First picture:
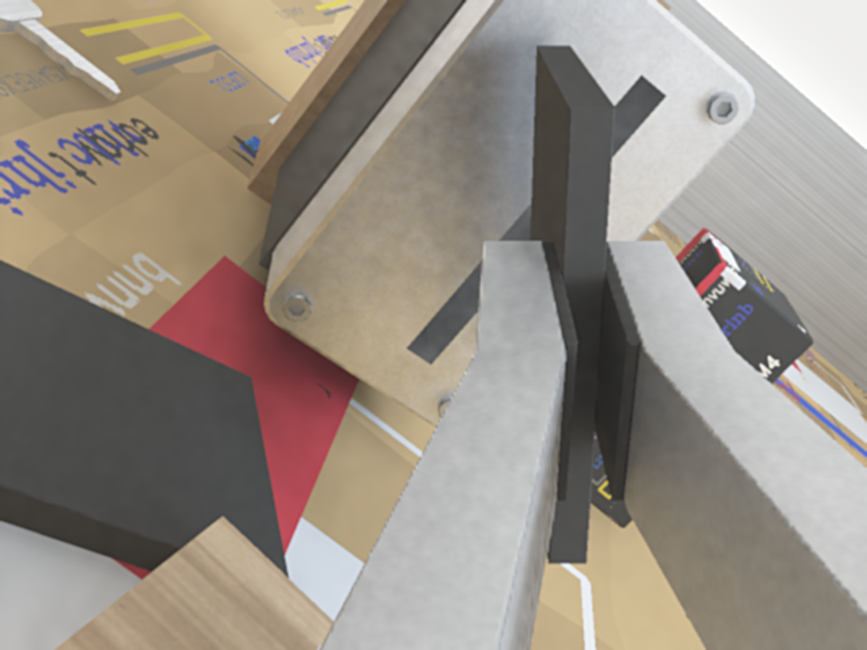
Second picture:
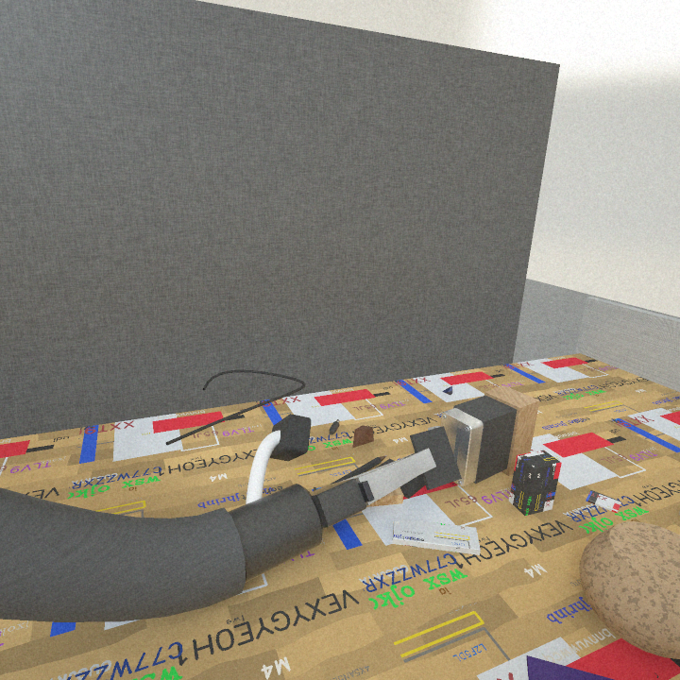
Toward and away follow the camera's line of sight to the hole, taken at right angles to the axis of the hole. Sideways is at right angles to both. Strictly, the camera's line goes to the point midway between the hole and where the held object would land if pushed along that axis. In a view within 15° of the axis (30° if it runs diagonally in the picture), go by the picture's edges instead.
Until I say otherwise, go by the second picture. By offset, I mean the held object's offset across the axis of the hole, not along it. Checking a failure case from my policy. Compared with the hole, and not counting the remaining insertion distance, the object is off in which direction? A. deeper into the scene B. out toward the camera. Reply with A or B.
B

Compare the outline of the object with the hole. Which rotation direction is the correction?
Clockwise

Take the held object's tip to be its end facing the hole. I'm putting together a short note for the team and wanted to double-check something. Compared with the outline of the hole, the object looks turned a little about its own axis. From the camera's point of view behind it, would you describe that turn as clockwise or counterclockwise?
Counterclockwise

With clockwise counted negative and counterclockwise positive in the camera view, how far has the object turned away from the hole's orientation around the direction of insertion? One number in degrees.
+38°

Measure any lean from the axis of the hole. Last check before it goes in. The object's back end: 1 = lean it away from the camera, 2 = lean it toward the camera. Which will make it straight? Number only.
2

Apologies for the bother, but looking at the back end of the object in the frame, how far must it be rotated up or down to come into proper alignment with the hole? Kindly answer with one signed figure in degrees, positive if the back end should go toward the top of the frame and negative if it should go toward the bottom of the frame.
-4°

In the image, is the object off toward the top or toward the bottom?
Top
